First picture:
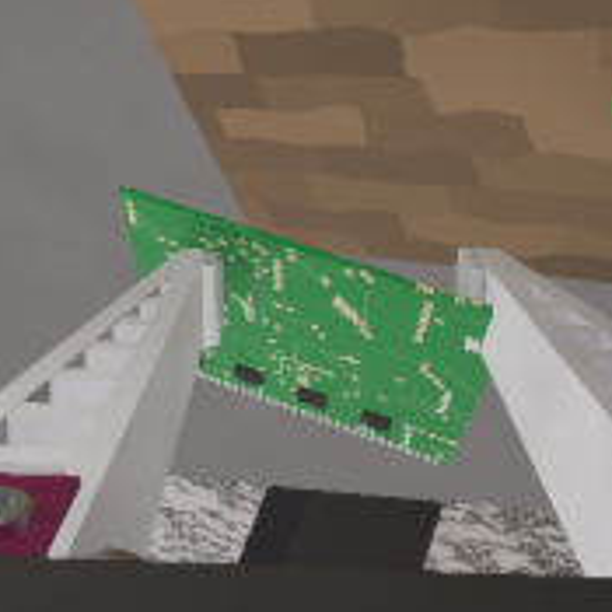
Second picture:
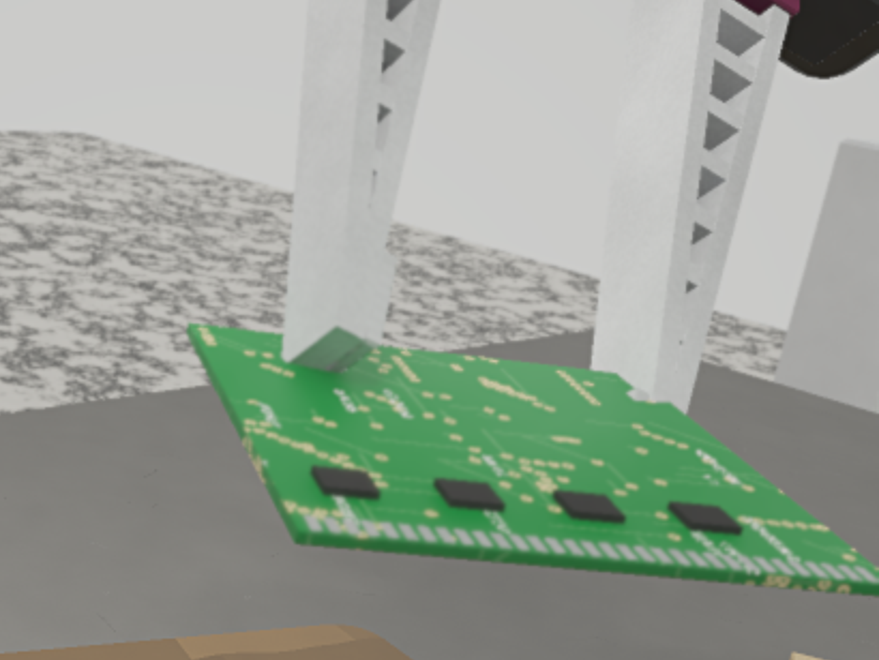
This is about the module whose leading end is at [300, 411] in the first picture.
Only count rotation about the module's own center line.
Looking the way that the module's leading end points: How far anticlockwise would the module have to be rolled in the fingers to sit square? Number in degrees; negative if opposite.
20
